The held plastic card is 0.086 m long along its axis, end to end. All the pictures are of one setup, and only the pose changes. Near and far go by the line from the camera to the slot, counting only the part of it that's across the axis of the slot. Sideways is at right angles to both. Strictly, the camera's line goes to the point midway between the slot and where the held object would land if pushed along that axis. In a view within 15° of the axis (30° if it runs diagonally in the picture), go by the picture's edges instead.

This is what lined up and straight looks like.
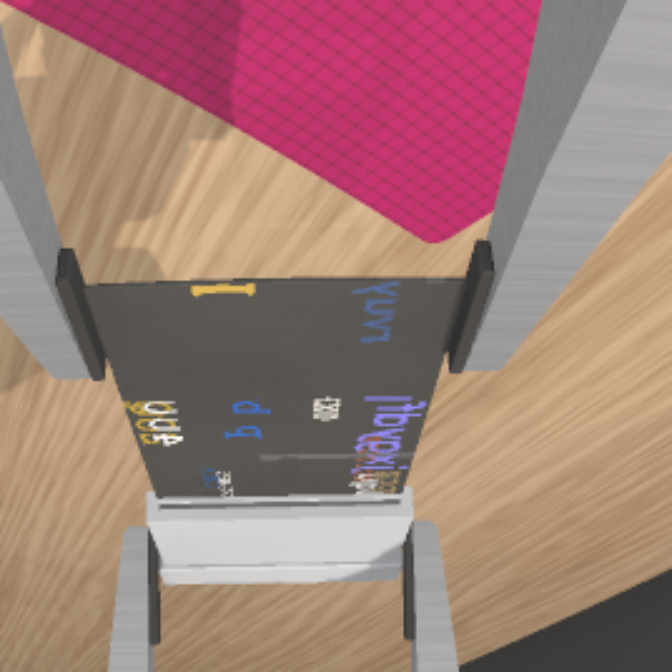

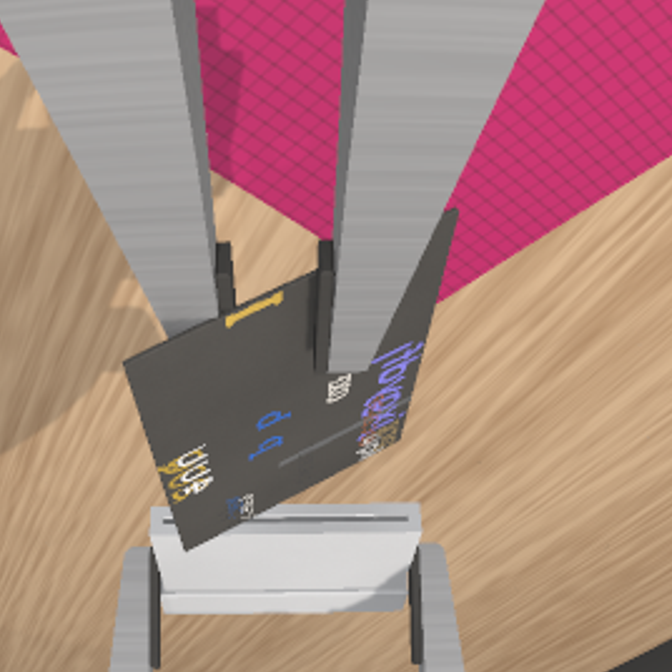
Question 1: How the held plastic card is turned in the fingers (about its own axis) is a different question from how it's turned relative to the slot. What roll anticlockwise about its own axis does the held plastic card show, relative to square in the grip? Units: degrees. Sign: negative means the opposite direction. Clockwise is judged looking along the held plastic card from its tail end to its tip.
27.8
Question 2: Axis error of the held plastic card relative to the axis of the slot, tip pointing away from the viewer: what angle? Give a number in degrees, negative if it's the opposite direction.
5.5
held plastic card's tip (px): [294, 494]
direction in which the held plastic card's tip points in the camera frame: [0.01, 0.34, 0.94]
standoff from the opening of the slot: 3.9 mm

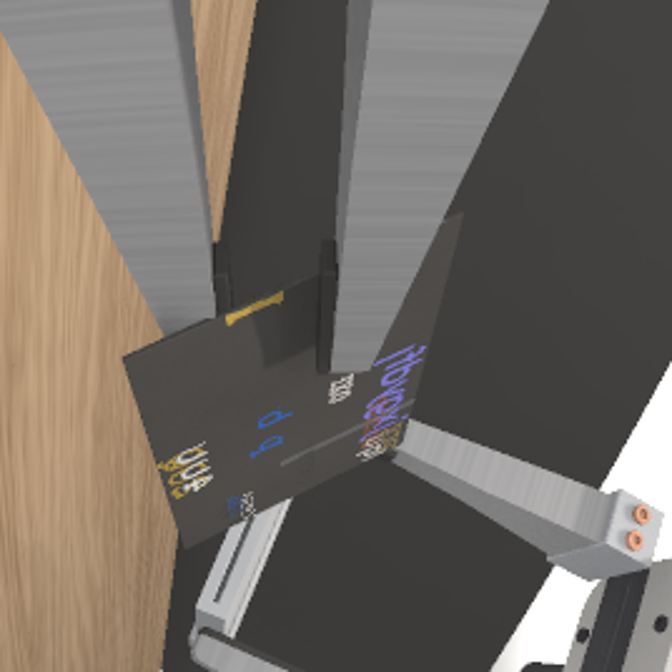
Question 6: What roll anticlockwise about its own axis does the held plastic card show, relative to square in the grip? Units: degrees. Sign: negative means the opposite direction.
26.3
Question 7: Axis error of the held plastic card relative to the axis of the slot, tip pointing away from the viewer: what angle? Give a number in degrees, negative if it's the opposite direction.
-1.6
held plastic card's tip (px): [295, 494]
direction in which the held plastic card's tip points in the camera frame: [0.01, 0.34, 0.94]
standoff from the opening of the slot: 8.0 mm

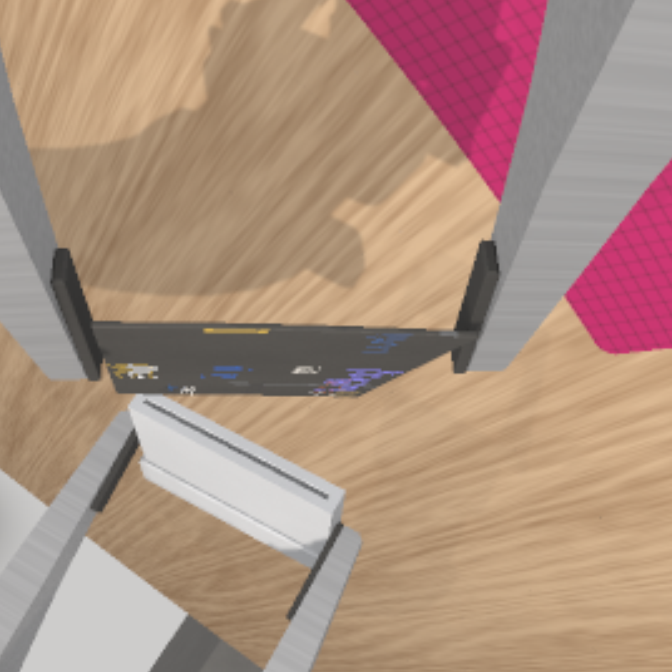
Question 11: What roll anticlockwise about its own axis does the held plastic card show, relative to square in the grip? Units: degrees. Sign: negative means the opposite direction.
-1.3
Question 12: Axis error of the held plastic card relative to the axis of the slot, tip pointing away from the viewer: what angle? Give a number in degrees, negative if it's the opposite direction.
21.1
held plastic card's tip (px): [238, 393]
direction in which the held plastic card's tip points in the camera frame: [-0.12, -0.01, 0.99]
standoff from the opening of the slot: 31.8 mm

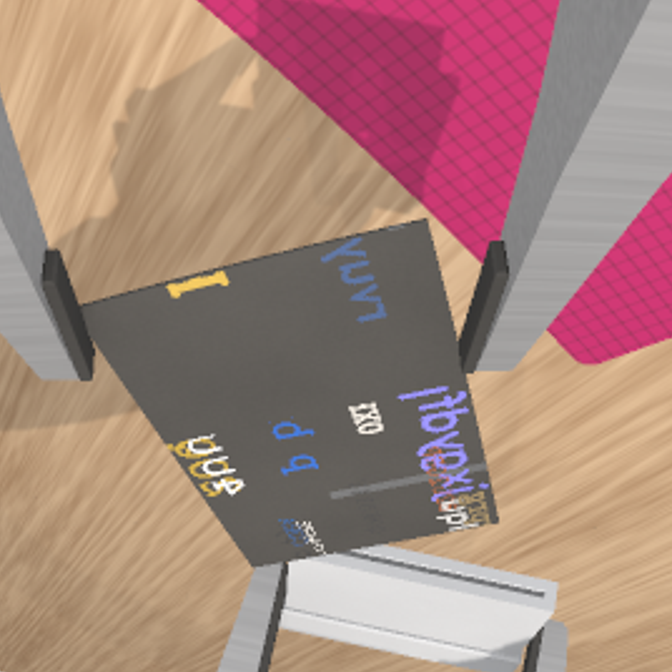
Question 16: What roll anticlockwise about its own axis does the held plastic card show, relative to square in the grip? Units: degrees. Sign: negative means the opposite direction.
1.1
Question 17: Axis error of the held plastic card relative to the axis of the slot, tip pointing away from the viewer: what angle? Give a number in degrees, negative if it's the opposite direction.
0.0
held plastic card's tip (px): [373, 544]
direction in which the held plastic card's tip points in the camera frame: [0.30, 0.50, 0.82]
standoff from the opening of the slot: 8.6 mm

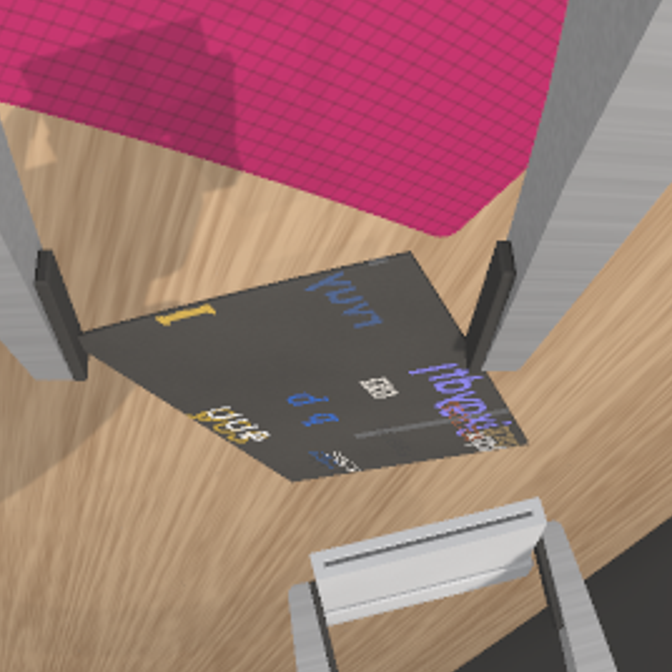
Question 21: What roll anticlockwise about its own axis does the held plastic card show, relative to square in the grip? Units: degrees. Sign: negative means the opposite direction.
0.9
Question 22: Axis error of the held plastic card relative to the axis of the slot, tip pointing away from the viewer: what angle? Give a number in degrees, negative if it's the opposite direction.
6.5
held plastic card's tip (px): [406, 462]
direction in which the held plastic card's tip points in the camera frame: [0.41, 0.23, 0.88]
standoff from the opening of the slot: 36.7 mm

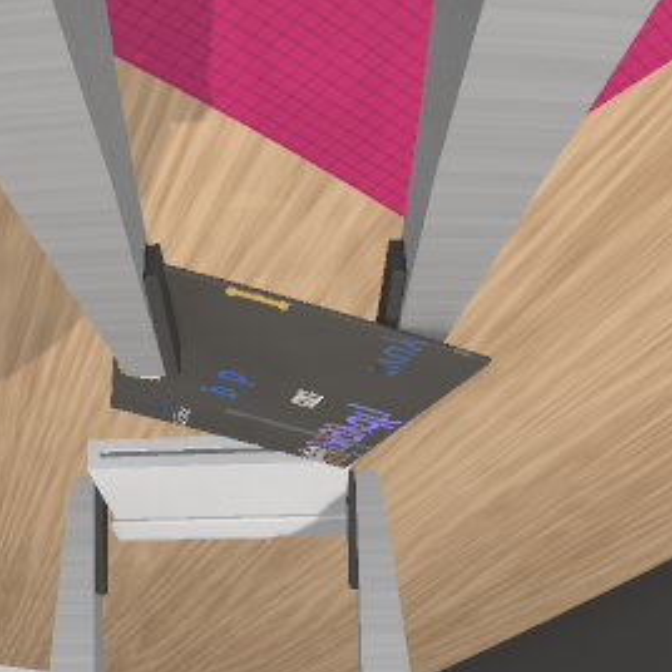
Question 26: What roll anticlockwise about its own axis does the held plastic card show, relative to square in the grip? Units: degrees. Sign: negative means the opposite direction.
-14.0
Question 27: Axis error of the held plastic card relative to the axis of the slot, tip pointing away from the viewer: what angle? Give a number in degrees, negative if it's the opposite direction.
13.9
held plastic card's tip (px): [228, 436]
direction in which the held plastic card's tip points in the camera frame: [-0.18, 0.14, 0.97]
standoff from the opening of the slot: 6.8 mm

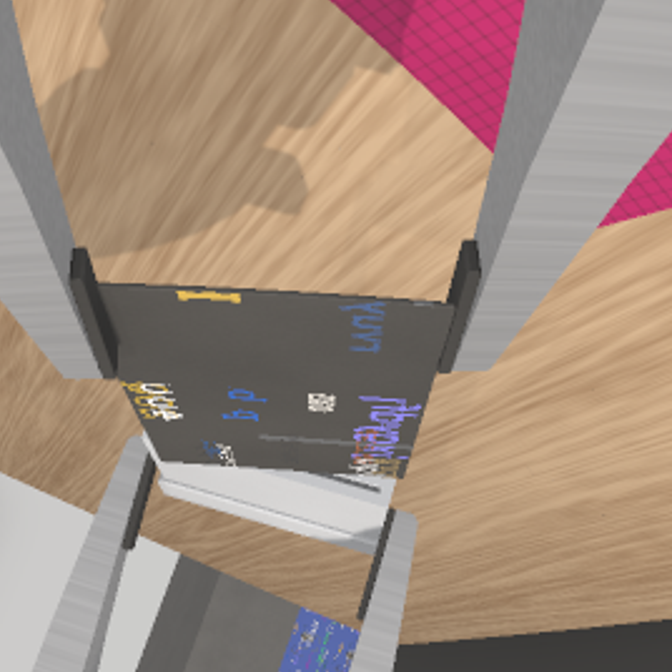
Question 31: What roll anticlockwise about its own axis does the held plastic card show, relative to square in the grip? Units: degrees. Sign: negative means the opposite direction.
-5.8
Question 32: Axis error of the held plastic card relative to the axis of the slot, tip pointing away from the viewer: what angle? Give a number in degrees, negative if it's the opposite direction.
-0.3
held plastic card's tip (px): [281, 468]
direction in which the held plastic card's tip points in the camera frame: [0.04, 0.25, 0.97]
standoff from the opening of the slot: 10.0 mm
